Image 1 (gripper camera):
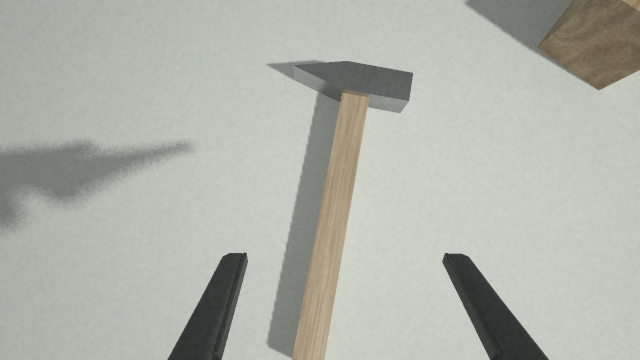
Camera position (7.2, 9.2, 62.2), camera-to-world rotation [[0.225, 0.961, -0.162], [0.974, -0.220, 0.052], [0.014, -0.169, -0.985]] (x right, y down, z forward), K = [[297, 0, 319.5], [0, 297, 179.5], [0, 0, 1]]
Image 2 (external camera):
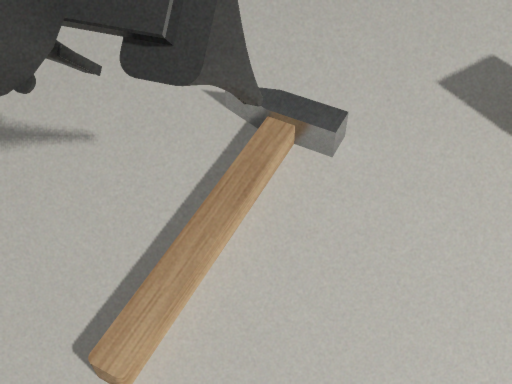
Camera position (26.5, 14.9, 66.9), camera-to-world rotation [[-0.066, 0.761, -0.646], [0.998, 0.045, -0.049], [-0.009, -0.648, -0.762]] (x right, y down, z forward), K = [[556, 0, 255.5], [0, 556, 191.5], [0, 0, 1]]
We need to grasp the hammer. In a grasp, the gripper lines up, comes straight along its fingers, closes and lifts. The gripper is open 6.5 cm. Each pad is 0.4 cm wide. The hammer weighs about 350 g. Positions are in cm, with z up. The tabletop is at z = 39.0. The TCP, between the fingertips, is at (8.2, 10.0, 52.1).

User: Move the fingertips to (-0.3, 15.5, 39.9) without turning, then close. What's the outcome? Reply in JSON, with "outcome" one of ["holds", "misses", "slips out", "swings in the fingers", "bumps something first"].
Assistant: {"outcome": "holds"}

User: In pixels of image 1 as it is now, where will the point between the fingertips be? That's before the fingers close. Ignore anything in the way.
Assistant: (372, 119)

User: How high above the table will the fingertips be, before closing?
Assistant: 0.9 cm

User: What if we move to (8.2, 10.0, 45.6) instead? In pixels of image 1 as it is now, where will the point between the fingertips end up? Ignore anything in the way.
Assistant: (332, 247)

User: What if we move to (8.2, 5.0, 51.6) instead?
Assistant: (199, 290)
